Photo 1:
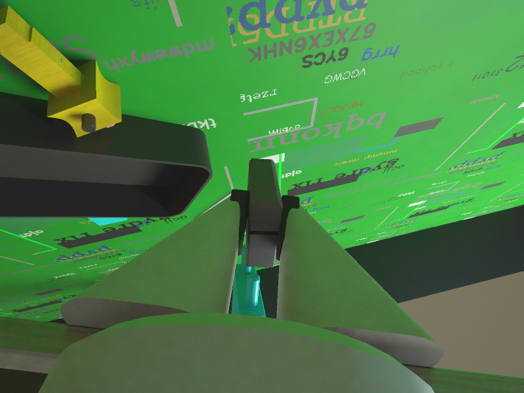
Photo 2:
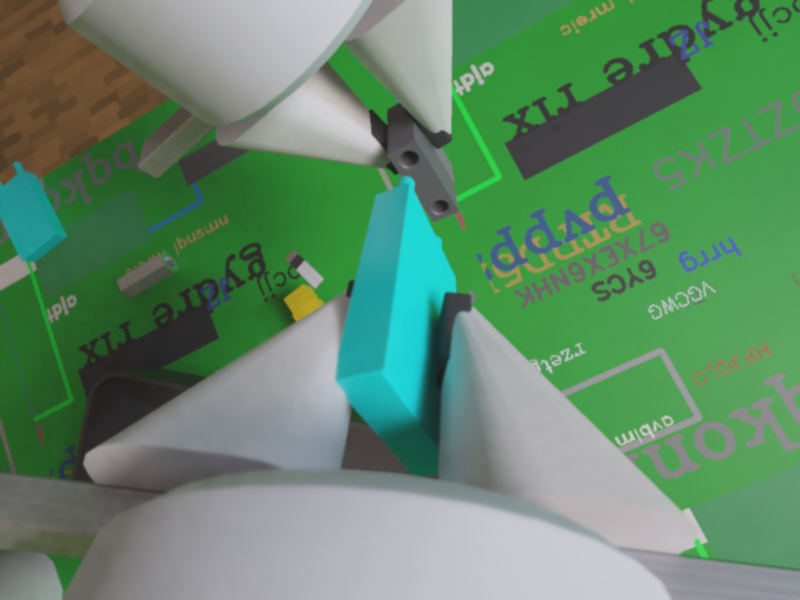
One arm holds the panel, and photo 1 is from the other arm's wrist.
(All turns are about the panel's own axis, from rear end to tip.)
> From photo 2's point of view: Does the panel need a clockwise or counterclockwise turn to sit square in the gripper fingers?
clockwise
